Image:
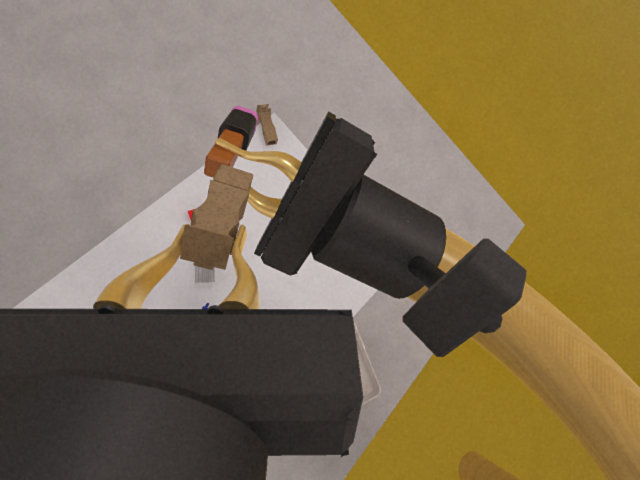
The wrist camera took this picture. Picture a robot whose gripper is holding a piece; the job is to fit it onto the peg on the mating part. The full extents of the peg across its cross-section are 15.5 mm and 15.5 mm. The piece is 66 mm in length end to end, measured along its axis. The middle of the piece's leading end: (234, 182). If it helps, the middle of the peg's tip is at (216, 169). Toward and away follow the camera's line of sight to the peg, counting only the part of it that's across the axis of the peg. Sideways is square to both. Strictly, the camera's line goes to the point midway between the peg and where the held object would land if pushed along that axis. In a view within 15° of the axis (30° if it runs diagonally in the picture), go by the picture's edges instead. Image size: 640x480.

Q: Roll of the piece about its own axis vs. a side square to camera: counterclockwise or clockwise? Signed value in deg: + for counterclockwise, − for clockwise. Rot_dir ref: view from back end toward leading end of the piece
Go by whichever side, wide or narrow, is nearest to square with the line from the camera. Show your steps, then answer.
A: Across its leading end, its midline runs from (218, 177) to (250, 187)
Square to the camera, that would run from (218, 175) to (249, 189)
So it's rolled about 9° counterclockwise
=> 9

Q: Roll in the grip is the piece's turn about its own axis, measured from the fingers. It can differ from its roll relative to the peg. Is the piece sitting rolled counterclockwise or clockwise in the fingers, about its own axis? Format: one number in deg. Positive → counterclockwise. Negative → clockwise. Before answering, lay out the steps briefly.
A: Across its leading end, its midline runs from (218, 177) to (250, 187)
Square in the fingers, that would run from (218, 182) to (250, 183)
So it's rolled about 19° clockwise
=> -19

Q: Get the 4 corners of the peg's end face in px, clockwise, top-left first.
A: (208, 158), (226, 164), (223, 179), (205, 174)

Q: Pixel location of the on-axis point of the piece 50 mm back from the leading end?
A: (214, 228)

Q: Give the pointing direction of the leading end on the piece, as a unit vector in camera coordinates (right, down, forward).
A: [-0.02, -0.60, 0.80]

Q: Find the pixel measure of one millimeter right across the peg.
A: 1.7

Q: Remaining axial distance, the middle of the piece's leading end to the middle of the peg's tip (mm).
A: 11.8 mm

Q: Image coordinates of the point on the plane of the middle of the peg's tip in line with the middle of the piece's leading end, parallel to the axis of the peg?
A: (238, 174)
